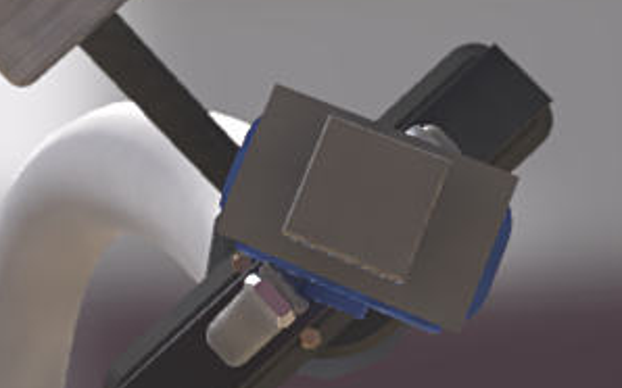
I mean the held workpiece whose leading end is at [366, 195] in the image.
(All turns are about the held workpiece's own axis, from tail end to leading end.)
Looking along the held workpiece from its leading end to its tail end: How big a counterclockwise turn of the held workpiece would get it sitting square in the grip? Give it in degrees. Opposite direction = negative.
-25
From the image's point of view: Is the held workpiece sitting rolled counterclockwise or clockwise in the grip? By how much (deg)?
counterclockwise, 25°
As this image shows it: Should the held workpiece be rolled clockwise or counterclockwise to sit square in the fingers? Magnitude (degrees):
clockwise, 25°
